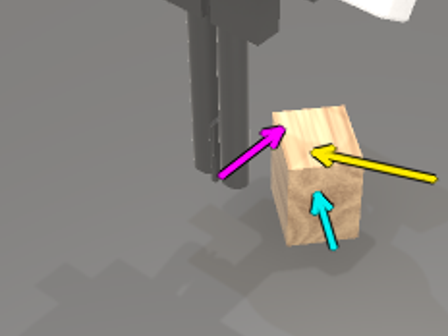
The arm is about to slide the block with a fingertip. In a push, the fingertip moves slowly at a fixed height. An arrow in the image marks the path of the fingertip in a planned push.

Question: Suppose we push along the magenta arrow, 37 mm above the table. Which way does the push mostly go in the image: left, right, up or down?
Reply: right

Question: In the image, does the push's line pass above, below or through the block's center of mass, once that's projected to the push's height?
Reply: Above it

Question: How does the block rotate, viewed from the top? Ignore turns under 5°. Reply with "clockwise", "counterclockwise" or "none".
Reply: clockwise
